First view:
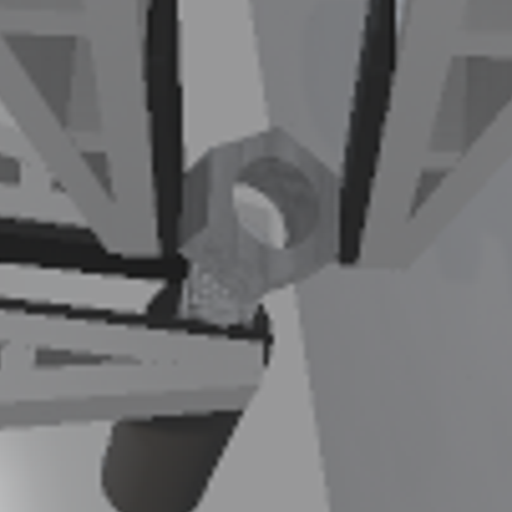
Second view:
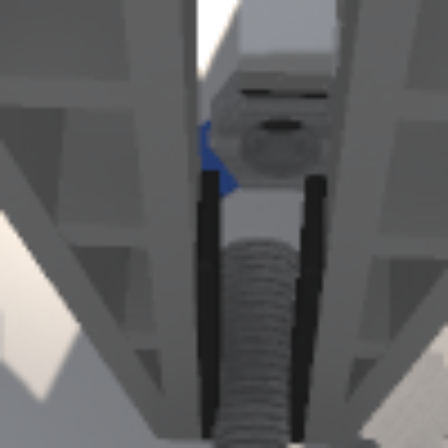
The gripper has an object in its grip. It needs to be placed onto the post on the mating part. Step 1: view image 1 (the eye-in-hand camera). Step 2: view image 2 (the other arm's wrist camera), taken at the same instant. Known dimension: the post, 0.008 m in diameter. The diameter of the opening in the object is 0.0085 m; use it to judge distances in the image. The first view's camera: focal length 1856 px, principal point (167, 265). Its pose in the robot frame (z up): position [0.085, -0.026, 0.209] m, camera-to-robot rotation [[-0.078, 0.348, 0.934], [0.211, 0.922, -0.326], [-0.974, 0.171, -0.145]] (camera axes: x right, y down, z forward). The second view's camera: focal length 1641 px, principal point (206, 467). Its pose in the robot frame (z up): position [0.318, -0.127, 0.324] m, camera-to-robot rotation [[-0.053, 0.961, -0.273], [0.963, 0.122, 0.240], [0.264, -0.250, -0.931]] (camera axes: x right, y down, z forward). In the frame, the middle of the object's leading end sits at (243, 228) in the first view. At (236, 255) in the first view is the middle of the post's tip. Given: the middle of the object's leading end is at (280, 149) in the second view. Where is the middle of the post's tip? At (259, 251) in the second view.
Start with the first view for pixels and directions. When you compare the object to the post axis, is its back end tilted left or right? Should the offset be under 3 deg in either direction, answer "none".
Right
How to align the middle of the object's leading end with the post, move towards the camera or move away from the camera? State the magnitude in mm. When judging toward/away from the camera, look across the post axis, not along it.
1.9 mm away
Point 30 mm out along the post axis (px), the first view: (285, 124)
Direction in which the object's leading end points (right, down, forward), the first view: [-0.39, 0.32, 0.86]
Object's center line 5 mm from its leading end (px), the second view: (281, 114)
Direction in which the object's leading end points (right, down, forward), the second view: [-0.04, 0.83, -0.56]
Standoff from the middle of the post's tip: 11.2 mm
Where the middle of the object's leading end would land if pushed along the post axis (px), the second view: (276, 249)
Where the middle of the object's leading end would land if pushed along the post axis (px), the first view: (227, 271)
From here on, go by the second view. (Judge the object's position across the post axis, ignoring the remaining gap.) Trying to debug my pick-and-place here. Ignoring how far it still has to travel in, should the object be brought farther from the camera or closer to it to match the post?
Farther
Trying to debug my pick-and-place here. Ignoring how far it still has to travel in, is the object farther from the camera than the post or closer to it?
Closer
